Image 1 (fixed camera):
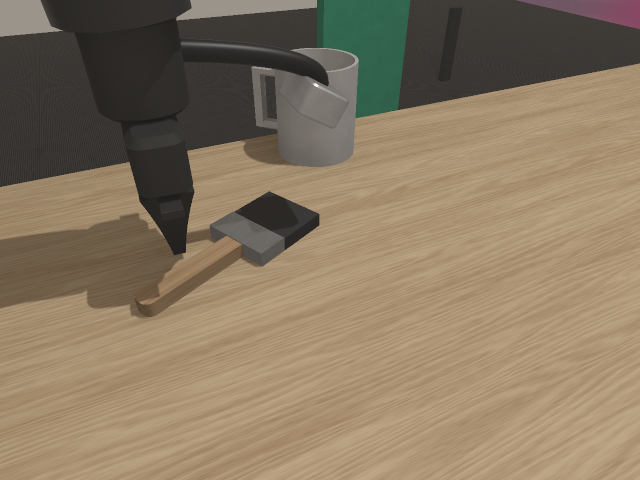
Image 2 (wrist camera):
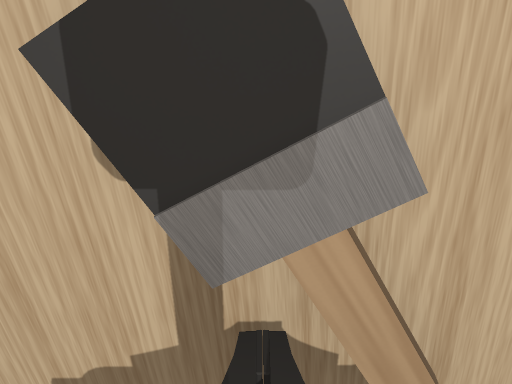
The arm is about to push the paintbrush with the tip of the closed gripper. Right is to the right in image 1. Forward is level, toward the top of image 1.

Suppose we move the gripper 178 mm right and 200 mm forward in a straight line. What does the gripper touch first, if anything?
The paintbrush
